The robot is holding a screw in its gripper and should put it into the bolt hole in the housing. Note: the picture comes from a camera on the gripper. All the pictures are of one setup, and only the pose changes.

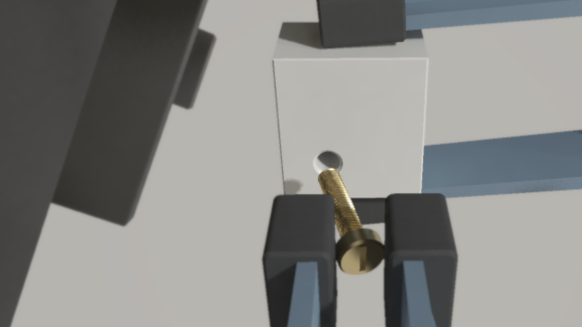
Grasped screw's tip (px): [328, 176]
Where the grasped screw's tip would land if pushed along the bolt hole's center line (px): [329, 158]

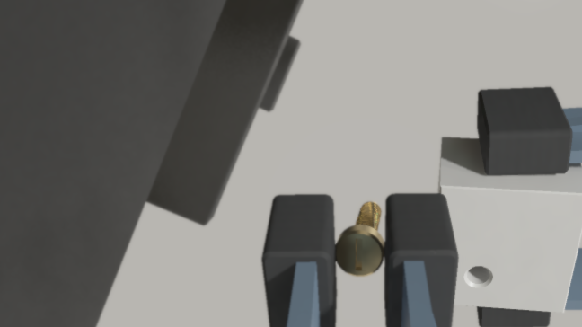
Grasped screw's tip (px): [370, 211]
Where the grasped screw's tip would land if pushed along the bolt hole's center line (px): [371, 206]

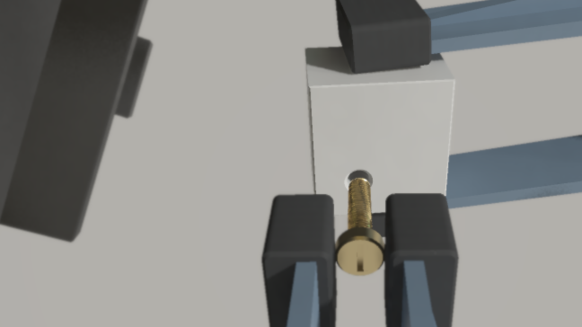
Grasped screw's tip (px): [359, 187]
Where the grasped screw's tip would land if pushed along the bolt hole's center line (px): [354, 162]

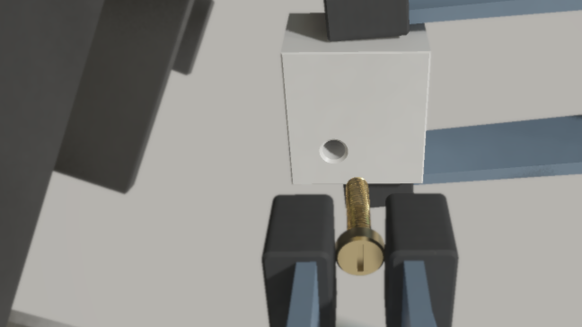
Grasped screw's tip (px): [357, 185]
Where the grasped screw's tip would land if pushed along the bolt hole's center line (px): [356, 151]

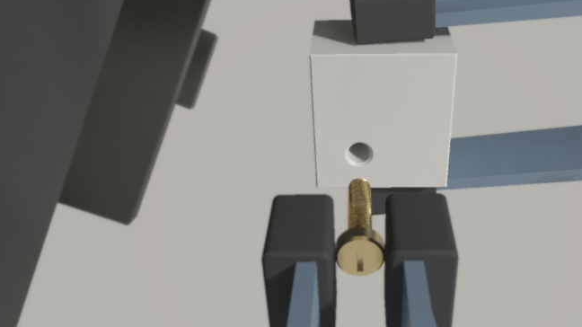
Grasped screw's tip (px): [359, 187]
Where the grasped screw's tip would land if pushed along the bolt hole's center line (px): [359, 154]

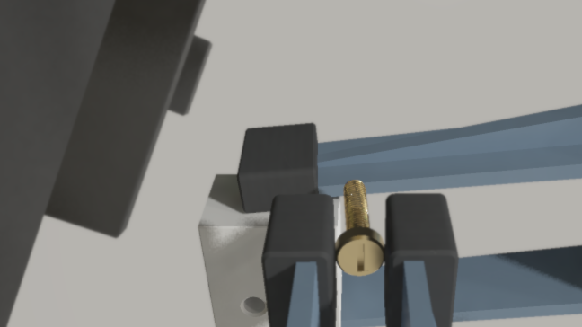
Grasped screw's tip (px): [354, 188]
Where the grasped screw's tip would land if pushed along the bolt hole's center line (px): [354, 186]

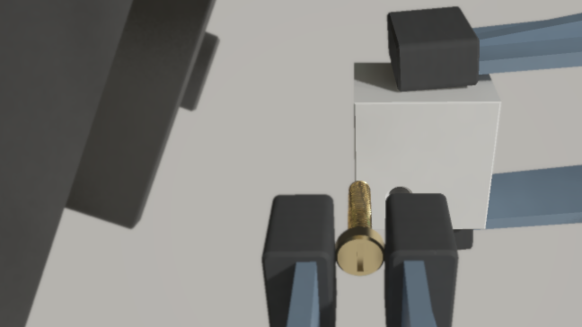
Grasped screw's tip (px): [359, 189]
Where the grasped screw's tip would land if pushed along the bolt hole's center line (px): [359, 168]

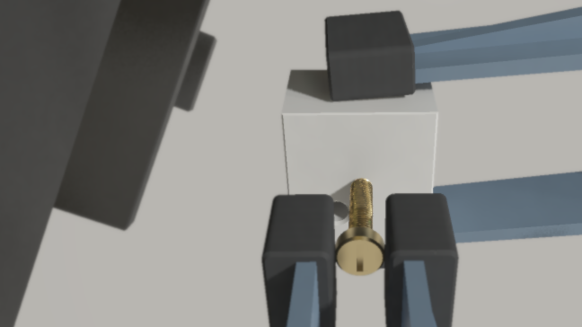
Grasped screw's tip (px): [361, 187]
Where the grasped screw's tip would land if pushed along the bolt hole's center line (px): [361, 186]
